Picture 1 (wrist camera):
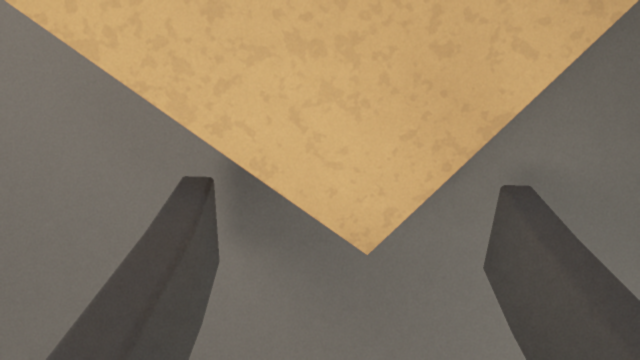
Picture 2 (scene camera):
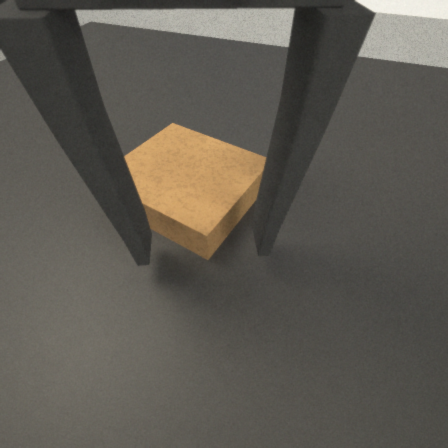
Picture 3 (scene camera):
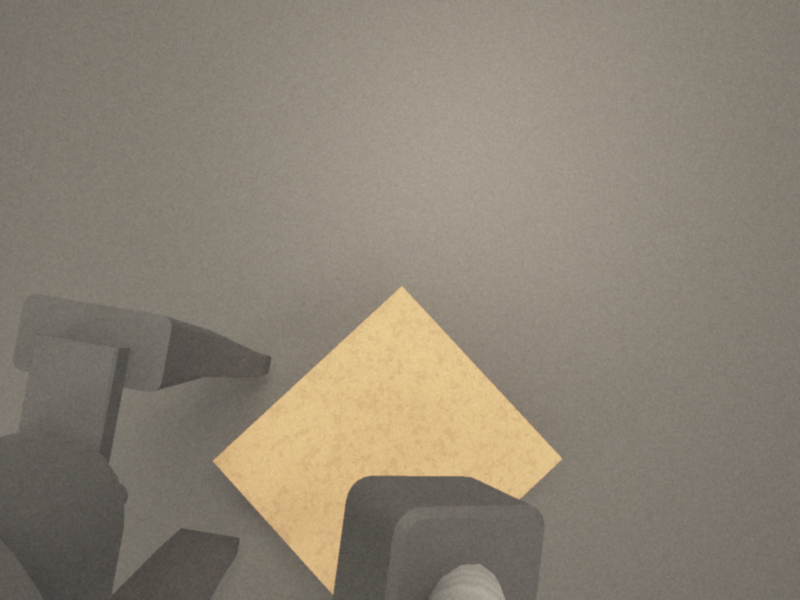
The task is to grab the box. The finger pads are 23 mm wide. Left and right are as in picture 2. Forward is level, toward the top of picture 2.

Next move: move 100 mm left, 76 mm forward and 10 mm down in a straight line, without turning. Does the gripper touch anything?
Yes.
